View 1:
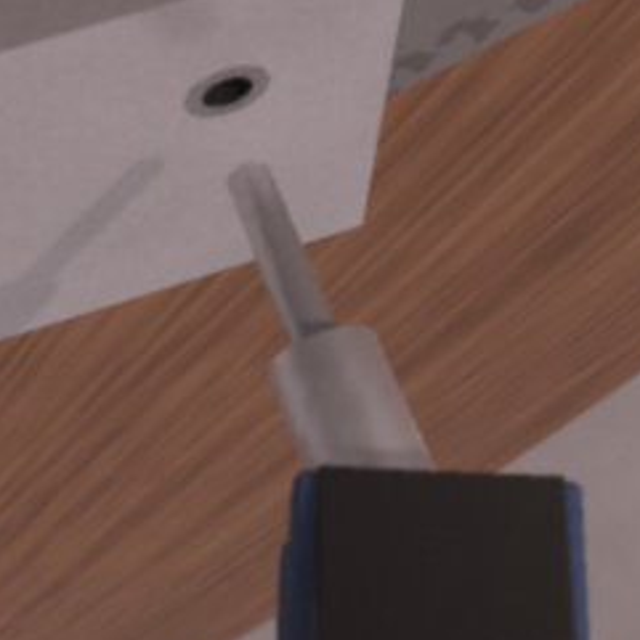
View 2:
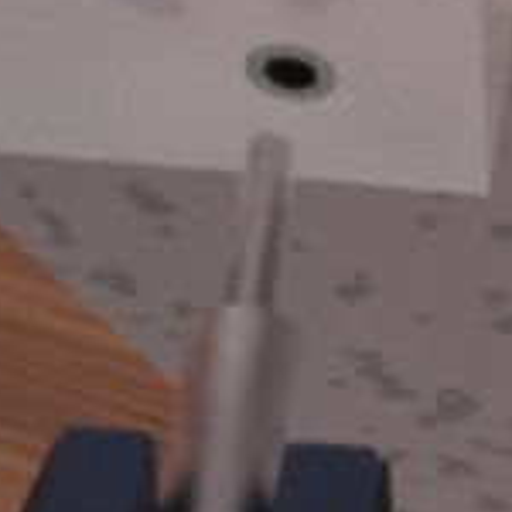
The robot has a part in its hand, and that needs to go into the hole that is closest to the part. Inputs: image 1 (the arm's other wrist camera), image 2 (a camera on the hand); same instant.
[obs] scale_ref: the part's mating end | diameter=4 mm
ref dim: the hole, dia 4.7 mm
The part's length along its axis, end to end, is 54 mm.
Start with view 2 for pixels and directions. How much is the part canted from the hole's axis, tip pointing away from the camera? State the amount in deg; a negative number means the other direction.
2
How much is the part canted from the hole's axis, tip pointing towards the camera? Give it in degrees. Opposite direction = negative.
-2
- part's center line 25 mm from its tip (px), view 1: [354, 433]
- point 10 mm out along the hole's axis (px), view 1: [266, 190]
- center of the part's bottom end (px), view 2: [271, 141]
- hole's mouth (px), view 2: [290, 73]
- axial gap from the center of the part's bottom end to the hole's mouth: 8 mm
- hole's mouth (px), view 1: [227, 91]
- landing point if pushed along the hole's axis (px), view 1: [216, 94]
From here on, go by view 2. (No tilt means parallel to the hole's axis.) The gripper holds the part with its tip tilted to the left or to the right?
The tip is tilted to the left.
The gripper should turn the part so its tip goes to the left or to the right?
So the tip goes to the right.
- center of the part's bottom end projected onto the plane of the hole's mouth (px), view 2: [289, 65]
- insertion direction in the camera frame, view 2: [0.16, -0.88, 0.45]
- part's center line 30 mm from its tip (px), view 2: [227, 479]
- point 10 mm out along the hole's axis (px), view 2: [267, 171]
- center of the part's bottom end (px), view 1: [245, 170]
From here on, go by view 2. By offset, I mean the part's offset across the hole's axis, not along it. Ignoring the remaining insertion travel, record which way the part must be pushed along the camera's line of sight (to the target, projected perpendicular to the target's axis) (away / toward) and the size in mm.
Away, 1 mm
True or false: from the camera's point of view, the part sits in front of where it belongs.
True
